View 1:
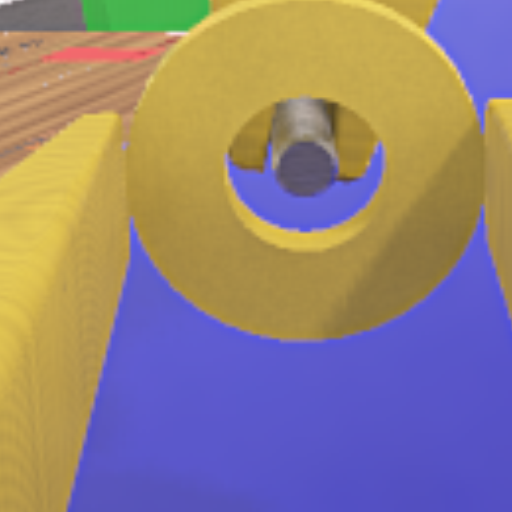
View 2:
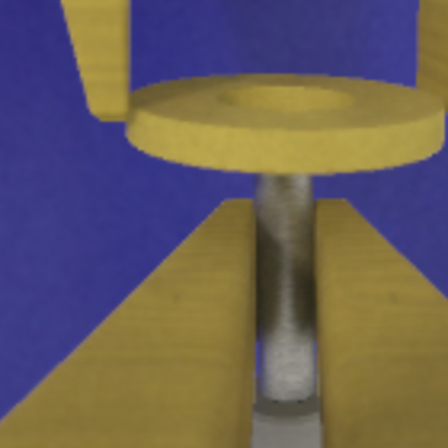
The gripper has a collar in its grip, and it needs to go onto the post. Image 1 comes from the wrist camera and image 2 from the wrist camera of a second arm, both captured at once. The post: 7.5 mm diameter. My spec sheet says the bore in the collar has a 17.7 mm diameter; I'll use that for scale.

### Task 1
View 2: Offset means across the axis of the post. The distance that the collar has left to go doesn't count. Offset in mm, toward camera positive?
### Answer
1.6 mm
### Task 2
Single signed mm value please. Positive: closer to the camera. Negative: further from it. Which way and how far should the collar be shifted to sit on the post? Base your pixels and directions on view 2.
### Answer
-1.6
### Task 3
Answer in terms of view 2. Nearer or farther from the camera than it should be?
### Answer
nearer
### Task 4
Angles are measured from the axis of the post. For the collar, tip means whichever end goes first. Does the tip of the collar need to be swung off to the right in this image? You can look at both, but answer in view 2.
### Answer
Yes.
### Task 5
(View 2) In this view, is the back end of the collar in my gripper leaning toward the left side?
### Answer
No
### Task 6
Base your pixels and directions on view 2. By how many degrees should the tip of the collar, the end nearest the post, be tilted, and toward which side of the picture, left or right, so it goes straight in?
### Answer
2° to the right
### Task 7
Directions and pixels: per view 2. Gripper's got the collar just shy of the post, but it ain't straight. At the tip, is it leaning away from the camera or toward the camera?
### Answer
Toward
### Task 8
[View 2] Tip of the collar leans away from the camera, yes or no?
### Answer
No
